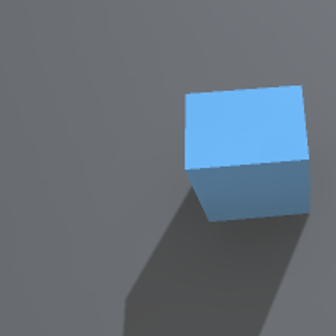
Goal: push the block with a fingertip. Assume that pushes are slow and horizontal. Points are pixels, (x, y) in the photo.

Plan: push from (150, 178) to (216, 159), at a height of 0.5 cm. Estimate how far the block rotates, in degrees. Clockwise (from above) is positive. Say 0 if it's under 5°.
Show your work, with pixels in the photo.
In the photo, it goes mostly right.
The center of mass is at (252, 157). Projected to the push's height, it's at (256, 178).
The push's line passes above the center of mass.
Pushing right, above the center of mass, turns it clockwise.
Answer: 14
